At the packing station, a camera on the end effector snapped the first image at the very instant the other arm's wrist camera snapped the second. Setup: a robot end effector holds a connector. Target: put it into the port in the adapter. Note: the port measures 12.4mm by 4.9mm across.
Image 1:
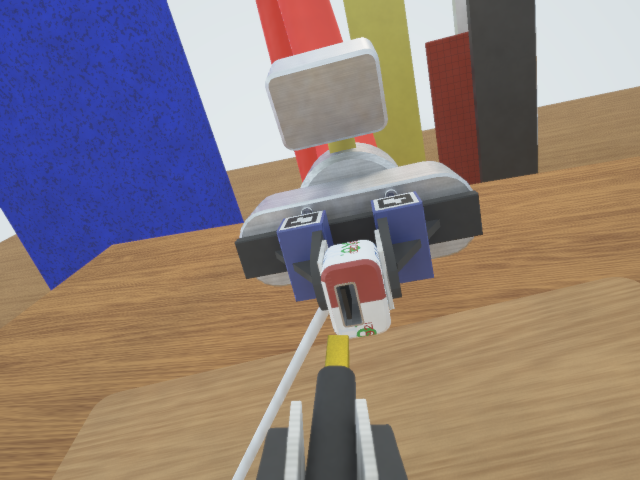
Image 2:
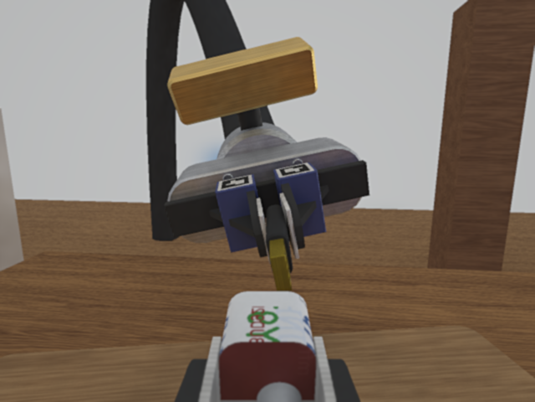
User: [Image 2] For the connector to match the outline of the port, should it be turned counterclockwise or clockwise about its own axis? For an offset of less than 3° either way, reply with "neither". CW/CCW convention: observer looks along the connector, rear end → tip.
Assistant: counterclockwise

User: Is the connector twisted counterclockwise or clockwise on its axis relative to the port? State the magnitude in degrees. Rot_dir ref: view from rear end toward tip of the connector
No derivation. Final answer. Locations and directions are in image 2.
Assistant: clockwise, 11°

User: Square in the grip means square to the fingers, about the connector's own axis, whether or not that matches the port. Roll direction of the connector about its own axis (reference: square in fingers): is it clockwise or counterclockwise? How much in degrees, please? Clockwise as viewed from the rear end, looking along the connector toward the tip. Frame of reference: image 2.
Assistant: 0°

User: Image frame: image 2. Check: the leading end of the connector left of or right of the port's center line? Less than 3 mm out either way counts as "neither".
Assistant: neither

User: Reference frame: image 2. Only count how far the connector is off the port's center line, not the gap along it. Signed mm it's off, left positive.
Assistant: -2 mm

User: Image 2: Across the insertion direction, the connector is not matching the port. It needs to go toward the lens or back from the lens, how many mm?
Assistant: Back from the lens, 1 mm.

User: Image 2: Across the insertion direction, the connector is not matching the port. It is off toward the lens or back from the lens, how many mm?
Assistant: Toward the lens, 1 mm.
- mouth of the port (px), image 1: (349, 305)
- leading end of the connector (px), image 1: (338, 358)
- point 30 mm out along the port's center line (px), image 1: (348, 377)
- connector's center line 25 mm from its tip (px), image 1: (334, 455)
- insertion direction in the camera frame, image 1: [0.07, -0.34, 0.94]
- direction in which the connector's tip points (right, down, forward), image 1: [0.07, -0.34, 0.94]
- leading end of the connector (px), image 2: (281, 274)
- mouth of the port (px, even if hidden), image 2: (276, 337)
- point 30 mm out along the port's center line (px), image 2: (274, 270)
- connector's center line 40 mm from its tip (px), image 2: (277, 224)
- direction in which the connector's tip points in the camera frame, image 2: [0.00, 0.30, -0.96]
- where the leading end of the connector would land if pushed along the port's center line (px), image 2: (285, 332)
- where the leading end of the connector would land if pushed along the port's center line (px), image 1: (341, 302)

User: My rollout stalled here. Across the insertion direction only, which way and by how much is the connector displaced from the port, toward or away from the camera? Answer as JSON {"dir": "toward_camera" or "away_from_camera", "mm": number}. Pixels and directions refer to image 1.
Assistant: {"dir": "toward_camera", "mm": 1}

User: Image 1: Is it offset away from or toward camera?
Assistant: Toward
